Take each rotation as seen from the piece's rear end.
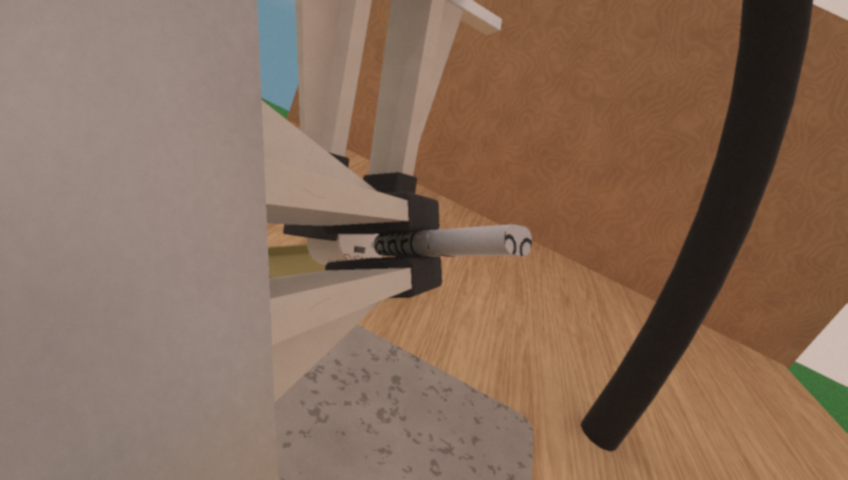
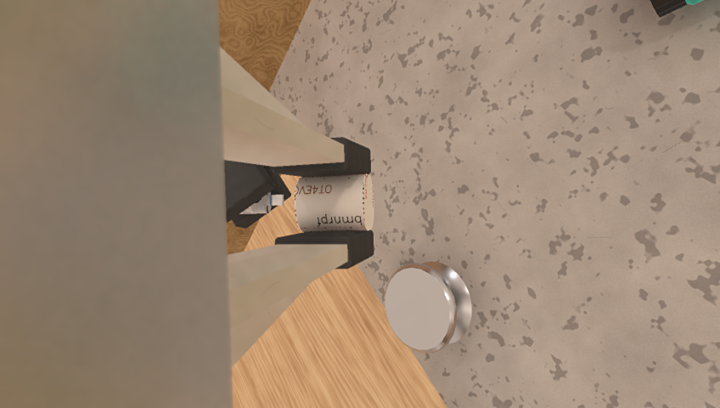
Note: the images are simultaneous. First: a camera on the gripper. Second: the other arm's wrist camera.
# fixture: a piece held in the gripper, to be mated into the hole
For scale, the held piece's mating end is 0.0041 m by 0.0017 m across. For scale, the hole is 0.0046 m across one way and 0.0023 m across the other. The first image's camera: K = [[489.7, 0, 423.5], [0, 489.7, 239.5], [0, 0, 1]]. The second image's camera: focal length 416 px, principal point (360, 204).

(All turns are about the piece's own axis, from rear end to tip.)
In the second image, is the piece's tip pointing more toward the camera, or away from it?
toward
